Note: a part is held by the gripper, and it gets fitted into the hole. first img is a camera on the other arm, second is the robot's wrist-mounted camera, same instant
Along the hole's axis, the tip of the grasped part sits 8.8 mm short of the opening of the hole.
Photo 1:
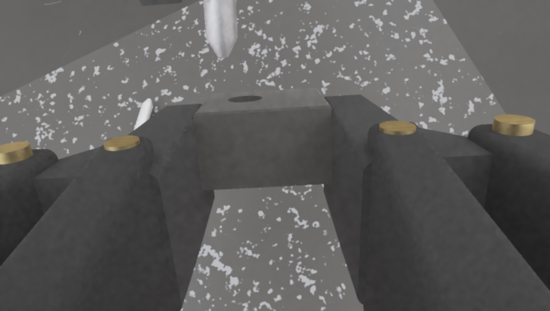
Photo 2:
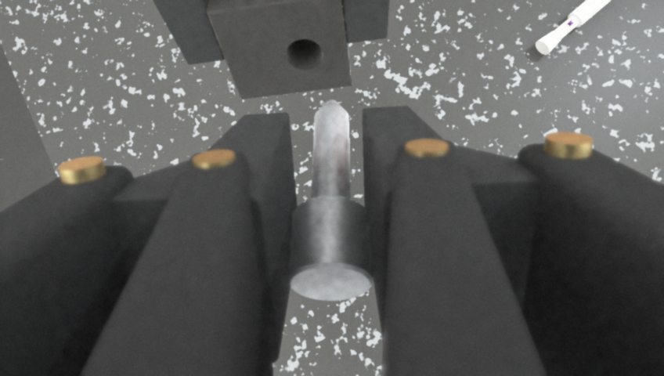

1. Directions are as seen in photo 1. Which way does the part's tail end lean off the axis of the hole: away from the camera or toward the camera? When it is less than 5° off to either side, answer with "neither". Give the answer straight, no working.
neither
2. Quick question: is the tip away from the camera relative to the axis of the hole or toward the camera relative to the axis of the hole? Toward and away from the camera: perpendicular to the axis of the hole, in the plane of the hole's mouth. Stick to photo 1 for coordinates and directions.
away
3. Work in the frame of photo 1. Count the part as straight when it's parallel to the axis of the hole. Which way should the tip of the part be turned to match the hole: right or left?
Right
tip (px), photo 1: [223, 57]
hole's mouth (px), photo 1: [244, 98]
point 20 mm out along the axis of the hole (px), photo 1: [237, 1]
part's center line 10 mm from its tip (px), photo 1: [220, 10]
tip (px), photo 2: [331, 104]
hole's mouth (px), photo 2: [304, 55]
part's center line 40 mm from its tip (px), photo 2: [330, 278]
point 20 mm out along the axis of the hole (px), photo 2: [303, 122]
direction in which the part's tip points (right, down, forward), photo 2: [0.02, -0.80, 0.60]
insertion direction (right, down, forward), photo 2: [-0.01, -0.80, 0.60]
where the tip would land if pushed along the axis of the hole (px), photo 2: [330, 76]
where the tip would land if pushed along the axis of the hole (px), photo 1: [226, 95]
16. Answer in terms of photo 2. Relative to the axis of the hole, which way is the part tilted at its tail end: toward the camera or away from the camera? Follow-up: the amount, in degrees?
0°
